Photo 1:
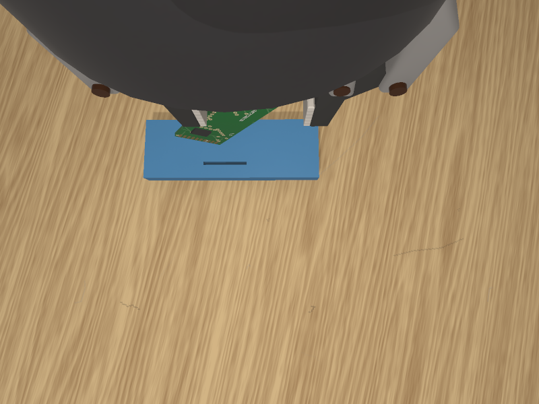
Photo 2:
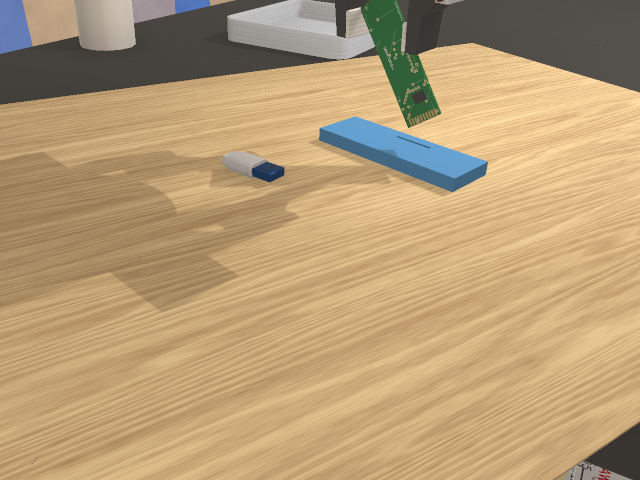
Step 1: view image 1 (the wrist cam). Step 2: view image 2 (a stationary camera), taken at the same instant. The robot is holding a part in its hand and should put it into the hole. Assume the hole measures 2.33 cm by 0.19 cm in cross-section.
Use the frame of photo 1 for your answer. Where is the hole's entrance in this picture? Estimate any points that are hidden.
(225, 163)
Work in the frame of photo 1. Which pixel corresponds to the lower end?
(198, 139)
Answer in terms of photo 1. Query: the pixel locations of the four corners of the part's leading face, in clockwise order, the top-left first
(174, 133), (219, 141), (219, 144), (174, 136)
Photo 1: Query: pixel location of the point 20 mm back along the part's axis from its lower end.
(214, 125)
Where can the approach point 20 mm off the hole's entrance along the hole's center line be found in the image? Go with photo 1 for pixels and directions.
(218, 153)
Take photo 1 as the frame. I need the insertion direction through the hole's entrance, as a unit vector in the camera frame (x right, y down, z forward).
[0.01, 0.12, 0.99]
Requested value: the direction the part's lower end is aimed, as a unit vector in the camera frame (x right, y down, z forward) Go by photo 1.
[-0.55, 0.13, 0.82]
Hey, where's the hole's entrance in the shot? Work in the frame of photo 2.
(413, 142)
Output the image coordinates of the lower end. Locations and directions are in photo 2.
(424, 121)
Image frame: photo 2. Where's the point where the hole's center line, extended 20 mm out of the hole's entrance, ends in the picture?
(417, 108)
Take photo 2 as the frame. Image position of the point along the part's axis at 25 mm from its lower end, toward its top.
(407, 77)
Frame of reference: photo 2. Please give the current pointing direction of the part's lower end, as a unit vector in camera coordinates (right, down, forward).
[0.39, 0.91, 0.11]
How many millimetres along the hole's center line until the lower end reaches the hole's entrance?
17.2 mm
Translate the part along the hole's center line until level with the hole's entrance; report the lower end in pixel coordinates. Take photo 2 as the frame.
(420, 150)
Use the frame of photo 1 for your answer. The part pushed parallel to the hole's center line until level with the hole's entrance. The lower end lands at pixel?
(205, 149)
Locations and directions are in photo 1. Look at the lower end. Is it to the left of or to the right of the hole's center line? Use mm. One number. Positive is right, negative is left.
-10.7
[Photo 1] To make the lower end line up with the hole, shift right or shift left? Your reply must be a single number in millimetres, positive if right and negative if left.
10.7
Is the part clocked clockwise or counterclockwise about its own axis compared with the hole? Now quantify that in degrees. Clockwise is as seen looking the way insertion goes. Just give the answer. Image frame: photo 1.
0°
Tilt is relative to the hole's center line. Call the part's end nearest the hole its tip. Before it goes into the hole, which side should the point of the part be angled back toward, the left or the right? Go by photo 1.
It should be angled back toward the right.
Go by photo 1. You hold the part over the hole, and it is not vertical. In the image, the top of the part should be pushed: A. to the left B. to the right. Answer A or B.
A
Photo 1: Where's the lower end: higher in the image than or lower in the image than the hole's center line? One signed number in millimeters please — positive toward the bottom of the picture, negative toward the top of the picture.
-7.7
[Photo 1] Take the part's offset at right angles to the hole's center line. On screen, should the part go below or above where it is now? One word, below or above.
below
